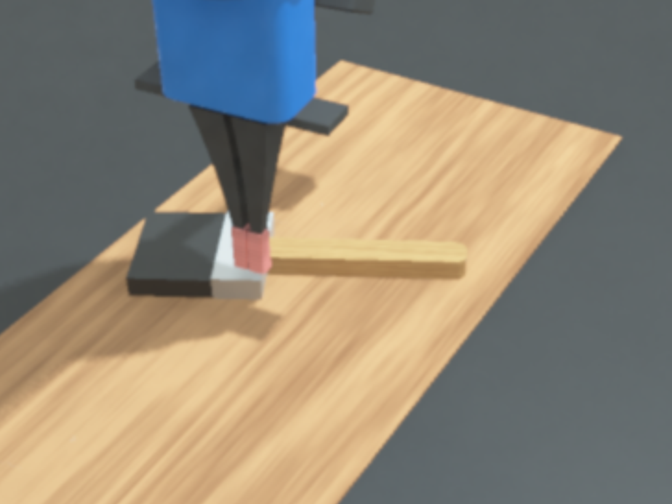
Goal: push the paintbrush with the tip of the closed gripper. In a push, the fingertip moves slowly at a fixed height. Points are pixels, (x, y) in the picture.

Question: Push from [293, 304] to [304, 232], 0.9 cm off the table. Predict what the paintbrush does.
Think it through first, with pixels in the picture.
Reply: In the picture, it goes mostly up.
The center of mass is at [259, 255].
The push's line passes right of the center of mass.
Pushing up, right of the center of mass, turns it counterclockwise.
Answer: It slides, and turns counterclockwise by about 25° (seen from above).
